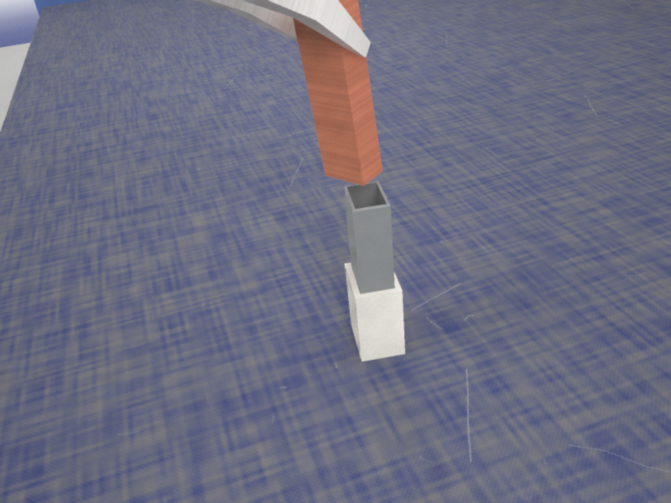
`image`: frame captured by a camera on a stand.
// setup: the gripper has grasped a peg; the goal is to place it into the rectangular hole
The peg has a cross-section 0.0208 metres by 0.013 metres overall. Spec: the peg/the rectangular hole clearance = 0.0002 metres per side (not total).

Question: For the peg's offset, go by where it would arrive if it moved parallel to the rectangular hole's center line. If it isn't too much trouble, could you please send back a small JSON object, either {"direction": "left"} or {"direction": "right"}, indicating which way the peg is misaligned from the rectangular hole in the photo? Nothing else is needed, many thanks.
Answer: {"direction": "left"}
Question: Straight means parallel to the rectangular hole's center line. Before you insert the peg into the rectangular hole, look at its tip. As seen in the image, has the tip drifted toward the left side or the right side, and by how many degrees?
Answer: The right side, 4 degrees
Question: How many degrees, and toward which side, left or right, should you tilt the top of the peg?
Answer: 4 degrees, right
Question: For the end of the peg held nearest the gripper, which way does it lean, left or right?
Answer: left
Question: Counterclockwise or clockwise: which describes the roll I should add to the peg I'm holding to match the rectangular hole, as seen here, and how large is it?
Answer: Clockwise, 41°.
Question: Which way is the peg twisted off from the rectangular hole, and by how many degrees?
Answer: Counterclockwise, 41°
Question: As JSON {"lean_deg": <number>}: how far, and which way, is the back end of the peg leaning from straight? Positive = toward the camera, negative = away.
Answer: {"lean_deg": 4}
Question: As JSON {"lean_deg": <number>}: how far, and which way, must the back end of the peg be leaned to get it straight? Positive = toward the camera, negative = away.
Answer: {"lean_deg": -4}
